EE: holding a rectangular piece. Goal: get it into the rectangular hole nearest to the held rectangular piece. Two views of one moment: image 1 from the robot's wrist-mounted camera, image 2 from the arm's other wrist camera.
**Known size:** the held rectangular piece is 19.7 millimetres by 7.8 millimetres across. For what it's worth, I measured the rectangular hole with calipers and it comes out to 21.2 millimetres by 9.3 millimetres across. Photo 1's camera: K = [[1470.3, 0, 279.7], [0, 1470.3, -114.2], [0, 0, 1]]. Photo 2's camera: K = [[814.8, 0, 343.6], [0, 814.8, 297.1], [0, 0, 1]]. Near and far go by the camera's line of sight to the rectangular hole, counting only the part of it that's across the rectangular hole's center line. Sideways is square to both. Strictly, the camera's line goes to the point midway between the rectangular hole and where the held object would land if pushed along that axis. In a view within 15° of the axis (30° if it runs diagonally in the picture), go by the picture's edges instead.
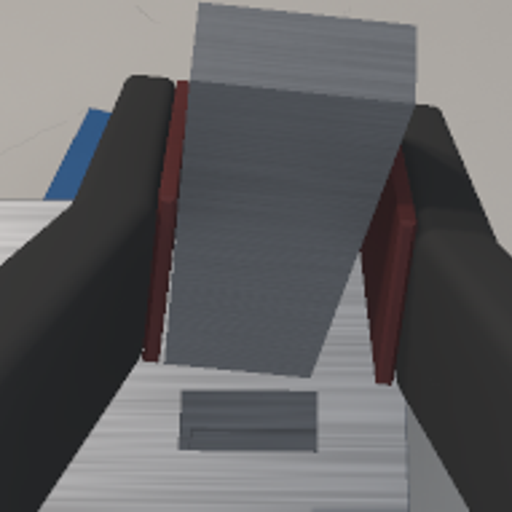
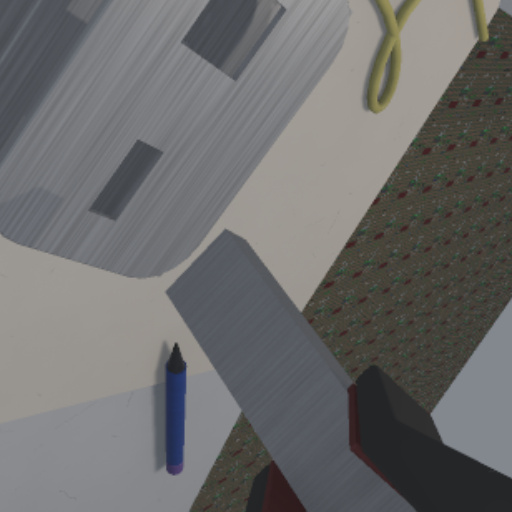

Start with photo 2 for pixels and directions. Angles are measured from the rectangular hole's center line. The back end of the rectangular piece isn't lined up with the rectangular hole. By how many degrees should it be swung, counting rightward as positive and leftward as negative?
+7.1°
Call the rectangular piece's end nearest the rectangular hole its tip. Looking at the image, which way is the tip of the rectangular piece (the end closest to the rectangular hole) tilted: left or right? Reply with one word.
right
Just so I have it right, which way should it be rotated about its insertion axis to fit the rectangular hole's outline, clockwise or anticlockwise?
Anticlockwise
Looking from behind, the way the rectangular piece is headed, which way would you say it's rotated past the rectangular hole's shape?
Clockwise.
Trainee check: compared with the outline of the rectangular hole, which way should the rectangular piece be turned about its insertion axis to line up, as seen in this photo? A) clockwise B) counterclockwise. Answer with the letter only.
B
